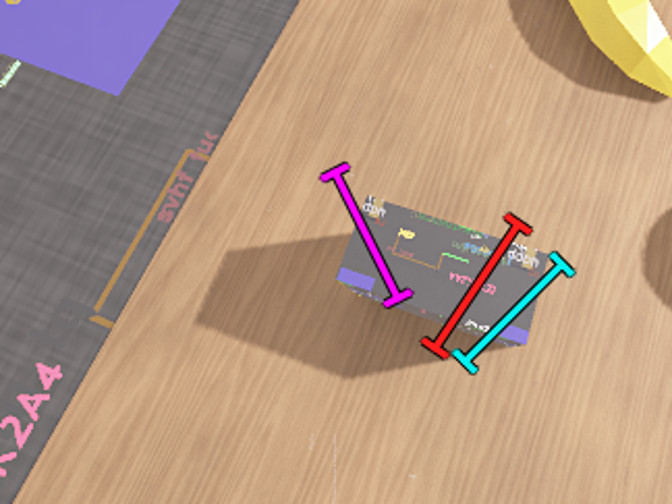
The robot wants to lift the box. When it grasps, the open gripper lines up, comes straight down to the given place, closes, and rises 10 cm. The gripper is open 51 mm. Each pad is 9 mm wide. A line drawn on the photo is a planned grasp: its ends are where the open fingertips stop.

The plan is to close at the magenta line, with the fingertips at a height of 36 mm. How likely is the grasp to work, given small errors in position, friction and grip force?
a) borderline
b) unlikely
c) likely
b
